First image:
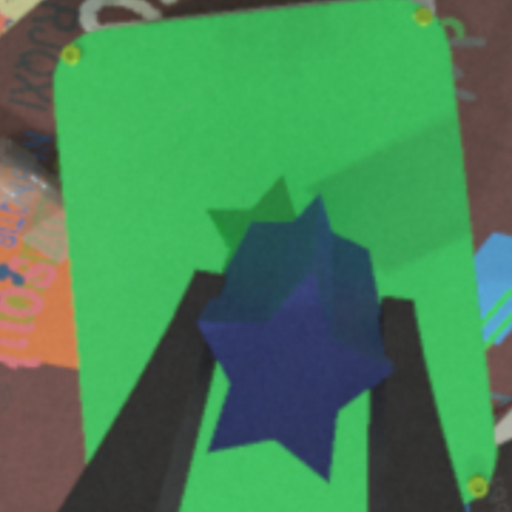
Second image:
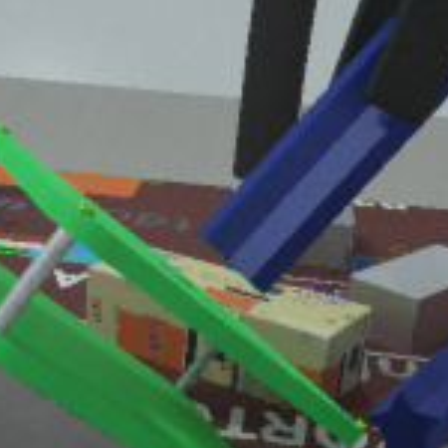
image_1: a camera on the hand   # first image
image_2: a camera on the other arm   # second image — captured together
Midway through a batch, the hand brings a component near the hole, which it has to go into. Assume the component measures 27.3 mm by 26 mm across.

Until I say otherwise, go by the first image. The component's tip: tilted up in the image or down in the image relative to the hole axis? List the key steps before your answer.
Tip at (305, 254)
50 mm back along its center line: (297, 316)
If it were straight, that would be at (292, 335)
The difference has a component of 19.2 px up in the image
At about 6.05 px/mm, that's 19.2 / 6.05 = 3.2 mm
Its tail end leans asin(3.2 / 50) = 4° that way, so its tip points down in the image
Answer: down

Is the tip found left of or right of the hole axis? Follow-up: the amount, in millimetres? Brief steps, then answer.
Tip at (305, 254), hole at (267, 245)
Gap along the axis ≈ 12.4 mm
Pushed straight in, it lands at (308, 240)
Its miss has a component of 40.4 px right
Scale that way ≈ 4.17 px/mm
Offset = 40.4 / 4.17 = 9.7 mm
Answer: right, 9.7 mm

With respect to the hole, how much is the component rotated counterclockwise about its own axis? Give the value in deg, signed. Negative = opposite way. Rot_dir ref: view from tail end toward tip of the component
-1

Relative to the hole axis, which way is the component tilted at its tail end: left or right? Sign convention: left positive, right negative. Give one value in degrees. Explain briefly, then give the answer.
Tip at (305, 254)
50 mm back along its center line: (297, 316)
If it were straight, that would be at (292, 335)
The difference has a component of 4.7 px right
At about 5.92 px/mm, that's 4.7 / 5.92 = 0.8 mm
Its tail end leans asin(0.8 / 50) = 1° that way, so its tip points left
Answer: -1
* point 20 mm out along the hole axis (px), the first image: (259, 269)
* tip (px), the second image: (229, 263)
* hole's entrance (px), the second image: (189, 285)
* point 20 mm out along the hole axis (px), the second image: (231, 232)
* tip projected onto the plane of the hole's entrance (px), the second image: (202, 296)
